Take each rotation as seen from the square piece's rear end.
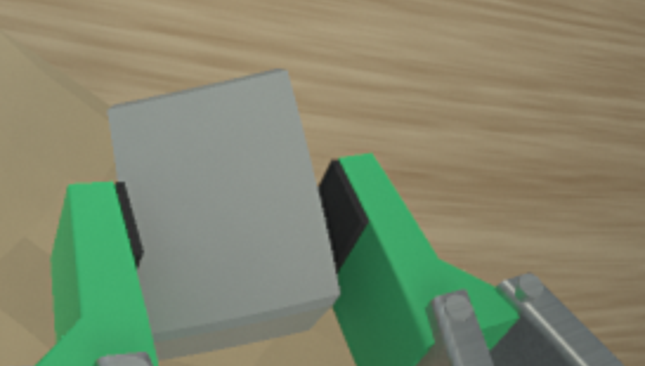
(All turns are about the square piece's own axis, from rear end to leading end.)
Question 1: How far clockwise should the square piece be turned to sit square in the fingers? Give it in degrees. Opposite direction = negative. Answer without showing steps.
20
